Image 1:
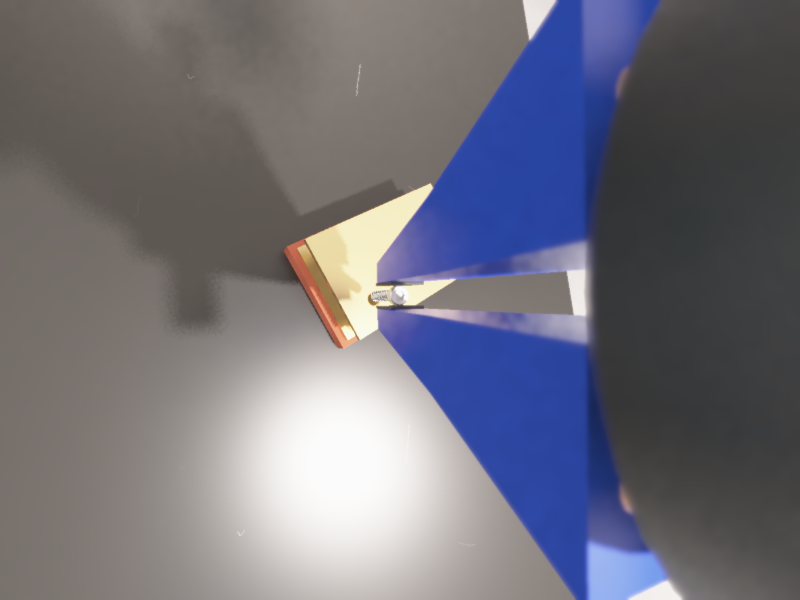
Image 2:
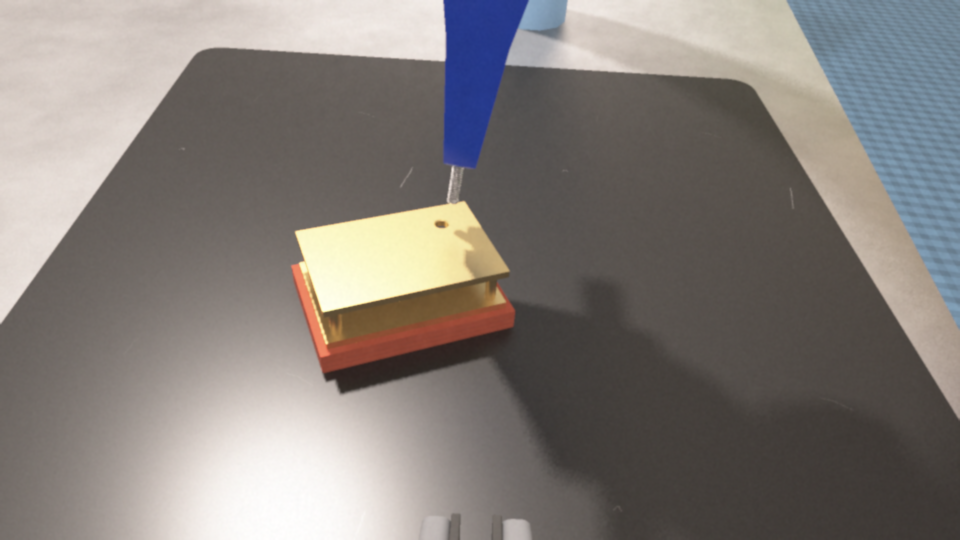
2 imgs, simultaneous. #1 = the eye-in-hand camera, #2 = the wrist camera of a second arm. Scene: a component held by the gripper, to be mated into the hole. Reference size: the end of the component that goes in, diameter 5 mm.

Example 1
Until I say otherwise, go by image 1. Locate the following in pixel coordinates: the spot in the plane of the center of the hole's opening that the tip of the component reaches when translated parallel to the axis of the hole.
(365, 299)
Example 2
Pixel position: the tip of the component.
(375, 295)
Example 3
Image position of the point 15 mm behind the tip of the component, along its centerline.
(387, 295)
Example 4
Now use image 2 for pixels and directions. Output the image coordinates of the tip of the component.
(452, 202)
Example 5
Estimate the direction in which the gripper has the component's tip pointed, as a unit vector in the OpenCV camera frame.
[-0.16, 0.82, 0.55]
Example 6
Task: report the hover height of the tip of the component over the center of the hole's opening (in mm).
12.7
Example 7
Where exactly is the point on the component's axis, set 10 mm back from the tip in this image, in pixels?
(455, 182)
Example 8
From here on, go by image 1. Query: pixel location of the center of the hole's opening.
(373, 299)
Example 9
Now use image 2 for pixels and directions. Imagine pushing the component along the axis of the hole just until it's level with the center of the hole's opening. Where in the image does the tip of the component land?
(451, 224)
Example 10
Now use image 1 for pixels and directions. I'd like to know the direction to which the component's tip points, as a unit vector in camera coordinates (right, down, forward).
[-0.38, -0.01, 0.93]
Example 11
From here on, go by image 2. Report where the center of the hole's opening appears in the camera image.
(441, 223)
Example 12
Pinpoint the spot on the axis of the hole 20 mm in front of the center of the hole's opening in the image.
(443, 187)
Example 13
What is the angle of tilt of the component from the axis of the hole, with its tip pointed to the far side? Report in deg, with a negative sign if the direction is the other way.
-6
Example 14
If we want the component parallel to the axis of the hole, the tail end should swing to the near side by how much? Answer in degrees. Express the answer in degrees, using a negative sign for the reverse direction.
6
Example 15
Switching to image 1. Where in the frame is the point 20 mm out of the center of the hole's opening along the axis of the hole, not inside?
(391, 294)
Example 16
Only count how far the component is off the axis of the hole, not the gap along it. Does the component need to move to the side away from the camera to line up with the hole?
Yes
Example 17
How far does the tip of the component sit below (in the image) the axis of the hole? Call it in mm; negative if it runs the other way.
-1.2
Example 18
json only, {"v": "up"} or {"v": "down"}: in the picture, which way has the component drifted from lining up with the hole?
{"v": "up"}
